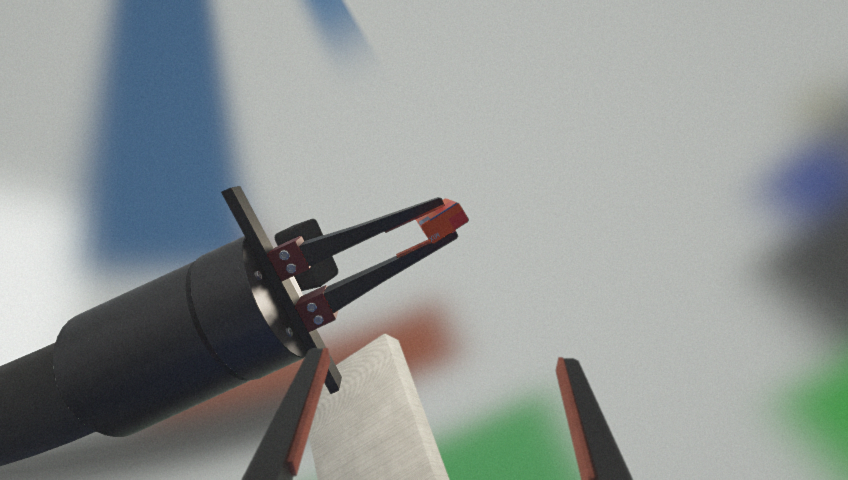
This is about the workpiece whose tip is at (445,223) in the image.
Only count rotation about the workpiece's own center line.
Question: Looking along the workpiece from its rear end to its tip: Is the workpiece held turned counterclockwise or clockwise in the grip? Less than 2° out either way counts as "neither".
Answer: clockwise

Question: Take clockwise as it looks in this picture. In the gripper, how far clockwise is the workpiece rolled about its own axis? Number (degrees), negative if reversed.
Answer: -7
